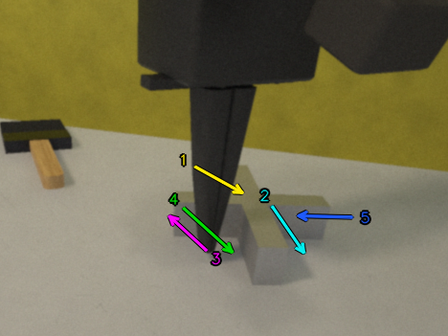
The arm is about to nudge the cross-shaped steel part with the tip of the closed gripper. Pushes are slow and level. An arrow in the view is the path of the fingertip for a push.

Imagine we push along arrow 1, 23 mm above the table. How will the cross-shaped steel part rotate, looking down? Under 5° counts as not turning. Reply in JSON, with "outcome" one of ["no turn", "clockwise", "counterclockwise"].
{"outcome": "clockwise"}
